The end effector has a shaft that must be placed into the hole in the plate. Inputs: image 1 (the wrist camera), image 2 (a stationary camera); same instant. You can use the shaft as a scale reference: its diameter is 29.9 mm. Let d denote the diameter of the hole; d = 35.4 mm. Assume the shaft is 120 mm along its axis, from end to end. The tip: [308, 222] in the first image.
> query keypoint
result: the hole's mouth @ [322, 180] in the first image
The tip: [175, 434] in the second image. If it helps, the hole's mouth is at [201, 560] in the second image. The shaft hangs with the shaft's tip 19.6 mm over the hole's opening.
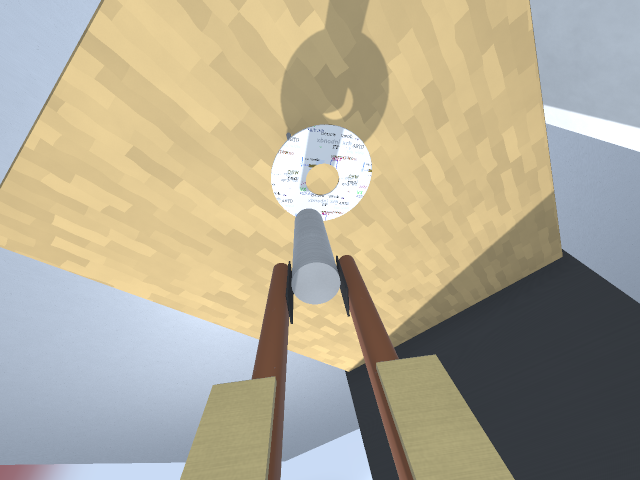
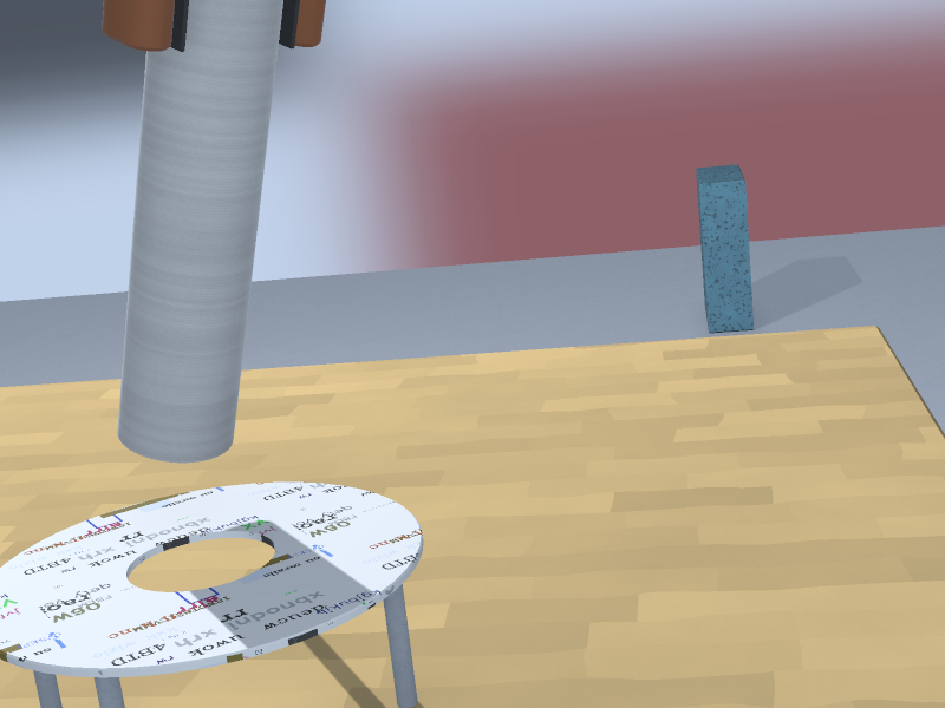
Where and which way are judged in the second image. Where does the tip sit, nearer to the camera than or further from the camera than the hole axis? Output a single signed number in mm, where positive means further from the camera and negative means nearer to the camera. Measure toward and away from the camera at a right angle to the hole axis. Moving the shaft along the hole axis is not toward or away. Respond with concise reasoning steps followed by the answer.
The second image: tip at [175, 434], hole at [201, 560]
The first image: tip at [308, 222], hole at [322, 180]
Let g be the gap along the axis, d the offset away from the second image's camera, and s the offset to the right in the second image
s ≈ -1.1 mm
In the second image it looks 33.4 mm out along the axis: 0.93 g + 0.37 d = 33.4
In the first image it looks -31.0 mm across the axis (right is positive): -0.77 d - 0.64 s = -31.0
Solving: g = 19.5 mm, d = 41.2 mm
=> 41.2
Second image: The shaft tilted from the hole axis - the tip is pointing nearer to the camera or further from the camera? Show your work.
If it were straight, the shaft would be seen about 74° from end-on
It's seen about 62° from end-on
Its rear end leans 74 - 62 = 12° nearer to the camera, so its tip points further from the camera
=> further
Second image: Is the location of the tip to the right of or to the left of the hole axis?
left
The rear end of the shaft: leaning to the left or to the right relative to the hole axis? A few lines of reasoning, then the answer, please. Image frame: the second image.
Tip at [175, 434]
50 mm back along its center line: [192, 257]
If it were straight, that would be at [144, 248]
The difference has a component of 45.9 px to the right
At about 4.07 px/mm, that's 45.9 / 4.07 = 11.3 mm
Its rear end leans asin(11.3 / 50) = 13° that way, so its tip points to the left
=> right
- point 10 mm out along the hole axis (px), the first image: [324, 184]
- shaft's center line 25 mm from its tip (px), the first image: [309, 230]
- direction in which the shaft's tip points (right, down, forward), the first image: [-0.08, -0.38, 0.92]
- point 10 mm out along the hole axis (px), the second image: [194, 520]
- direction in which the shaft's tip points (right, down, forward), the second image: [-0.17, 0.90, 0.39]
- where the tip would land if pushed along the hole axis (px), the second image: [187, 504]
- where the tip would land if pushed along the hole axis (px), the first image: [306, 212]
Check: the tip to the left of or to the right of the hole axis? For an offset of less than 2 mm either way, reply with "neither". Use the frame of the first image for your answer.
left
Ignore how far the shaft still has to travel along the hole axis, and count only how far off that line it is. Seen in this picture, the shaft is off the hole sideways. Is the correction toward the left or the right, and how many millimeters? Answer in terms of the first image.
Toward the right, 27.7 mm
